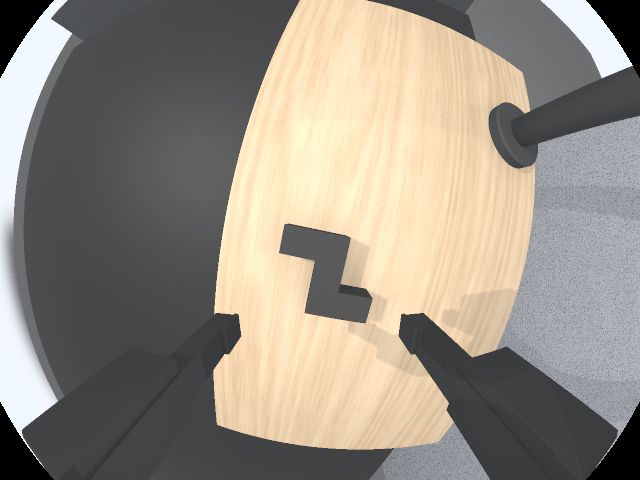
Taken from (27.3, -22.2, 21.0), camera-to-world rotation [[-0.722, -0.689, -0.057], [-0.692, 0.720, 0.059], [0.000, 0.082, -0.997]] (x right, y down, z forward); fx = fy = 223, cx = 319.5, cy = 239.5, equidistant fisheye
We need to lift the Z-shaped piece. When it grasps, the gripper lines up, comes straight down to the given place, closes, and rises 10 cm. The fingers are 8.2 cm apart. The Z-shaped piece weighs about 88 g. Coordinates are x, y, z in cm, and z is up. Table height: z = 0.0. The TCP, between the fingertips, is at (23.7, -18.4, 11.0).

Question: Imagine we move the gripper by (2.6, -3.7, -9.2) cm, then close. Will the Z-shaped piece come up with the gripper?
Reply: No
